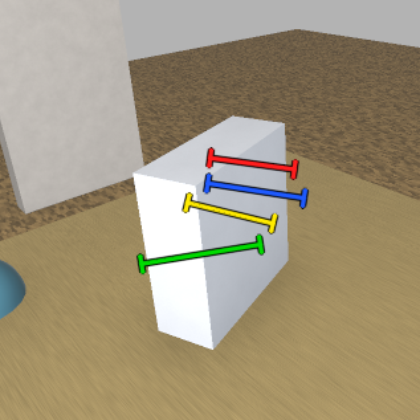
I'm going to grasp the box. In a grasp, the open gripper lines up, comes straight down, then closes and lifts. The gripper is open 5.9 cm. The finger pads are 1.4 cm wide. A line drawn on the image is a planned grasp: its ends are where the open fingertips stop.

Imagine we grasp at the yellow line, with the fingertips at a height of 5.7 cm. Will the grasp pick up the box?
Yes.
